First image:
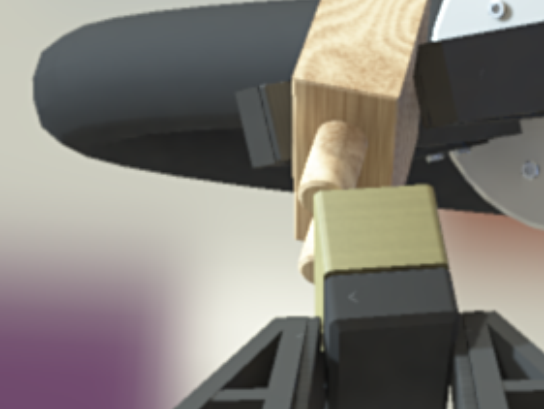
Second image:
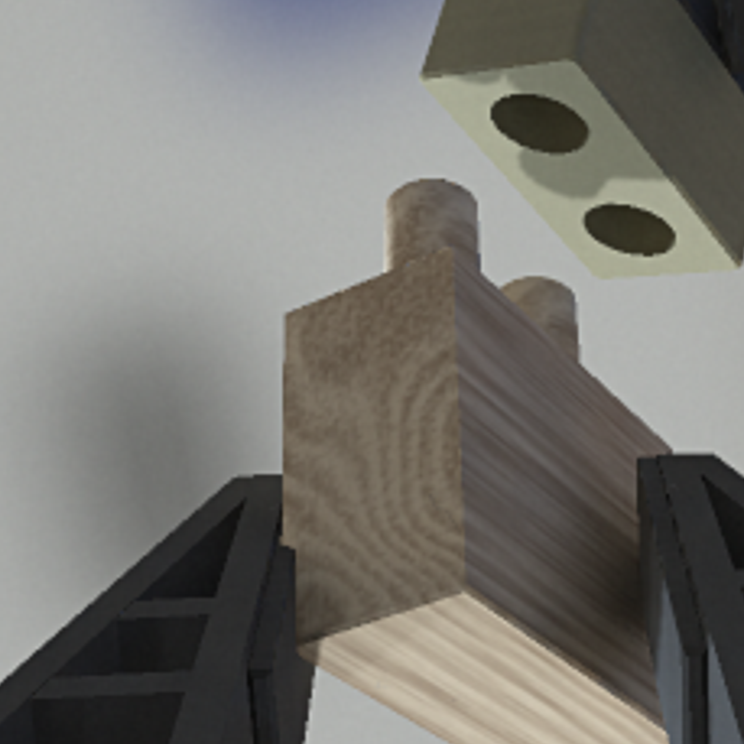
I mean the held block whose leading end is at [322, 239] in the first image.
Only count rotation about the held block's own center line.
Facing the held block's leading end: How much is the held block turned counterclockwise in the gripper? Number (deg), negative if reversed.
-30.0
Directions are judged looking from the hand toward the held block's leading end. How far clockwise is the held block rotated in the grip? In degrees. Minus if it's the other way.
-30.0
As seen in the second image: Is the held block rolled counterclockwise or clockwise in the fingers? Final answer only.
counterclockwise
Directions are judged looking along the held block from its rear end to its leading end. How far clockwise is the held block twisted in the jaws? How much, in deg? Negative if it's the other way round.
-30.0
